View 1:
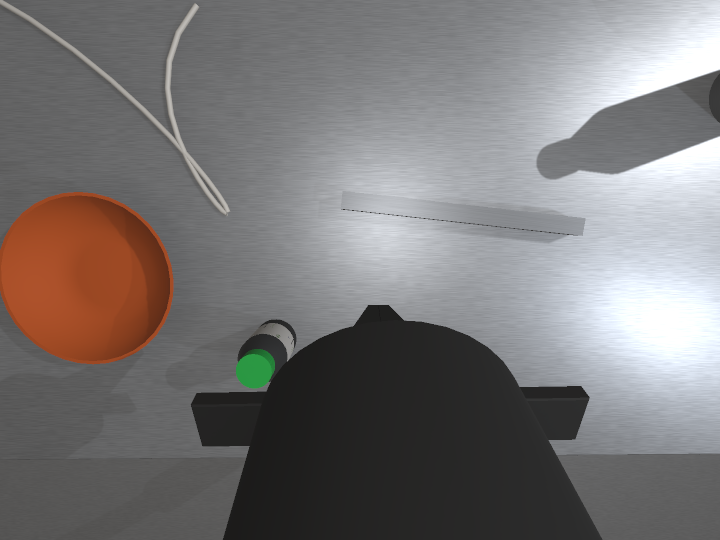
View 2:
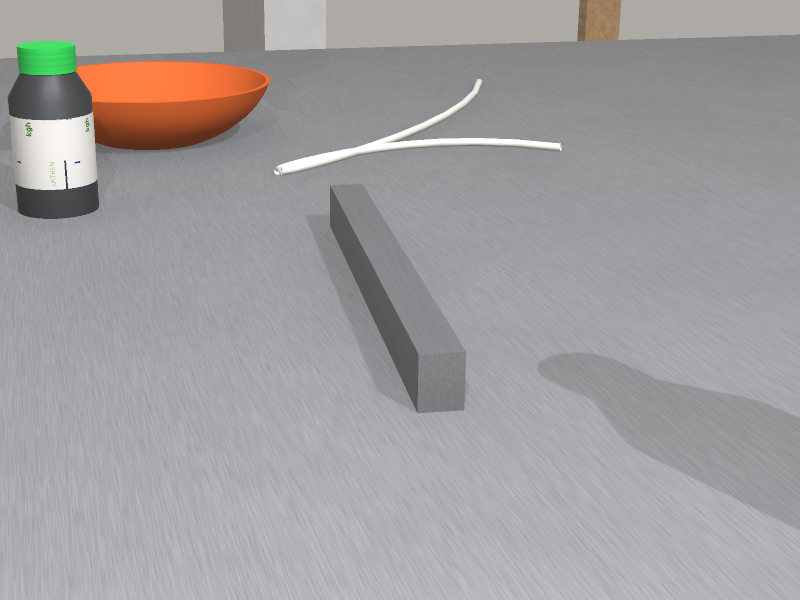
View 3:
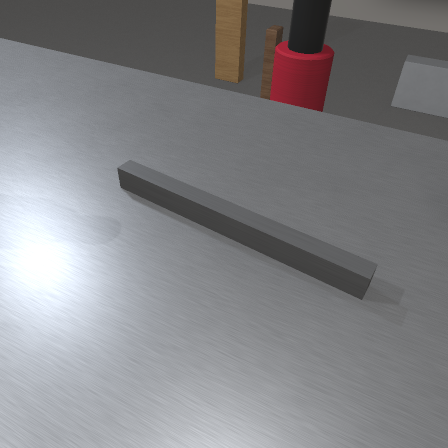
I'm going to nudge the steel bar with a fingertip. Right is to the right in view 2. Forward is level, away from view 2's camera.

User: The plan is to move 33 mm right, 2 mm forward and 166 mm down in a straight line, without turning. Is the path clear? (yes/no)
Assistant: yes
